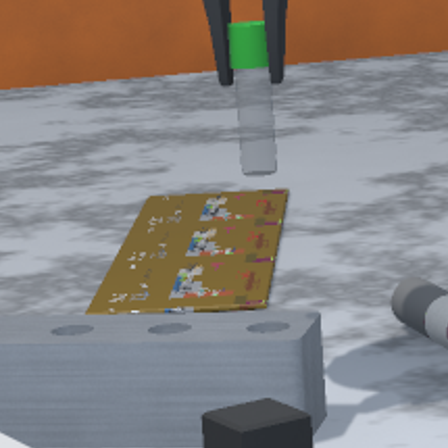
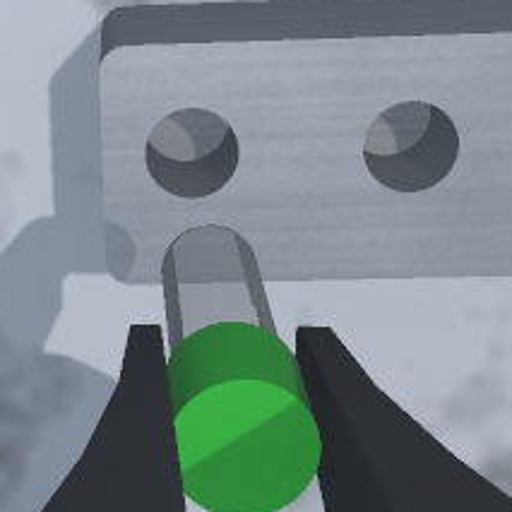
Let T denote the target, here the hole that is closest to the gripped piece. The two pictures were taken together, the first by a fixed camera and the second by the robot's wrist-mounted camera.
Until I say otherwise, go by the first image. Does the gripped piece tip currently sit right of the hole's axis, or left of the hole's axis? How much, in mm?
0 mm
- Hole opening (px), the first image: [268, 327]
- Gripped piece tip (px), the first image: [259, 173]
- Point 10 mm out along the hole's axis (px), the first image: [265, 287]
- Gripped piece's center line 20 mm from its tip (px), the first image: [253, 92]
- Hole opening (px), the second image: [192, 153]
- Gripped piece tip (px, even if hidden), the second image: [208, 266]
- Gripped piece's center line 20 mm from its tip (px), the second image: [225, 352]
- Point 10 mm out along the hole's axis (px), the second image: [196, 177]
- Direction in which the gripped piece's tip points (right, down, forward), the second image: [0.05, -0.29, 0.96]
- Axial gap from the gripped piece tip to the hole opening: 38 mm
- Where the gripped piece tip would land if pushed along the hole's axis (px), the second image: [189, 154]
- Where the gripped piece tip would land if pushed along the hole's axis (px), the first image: [269, 327]
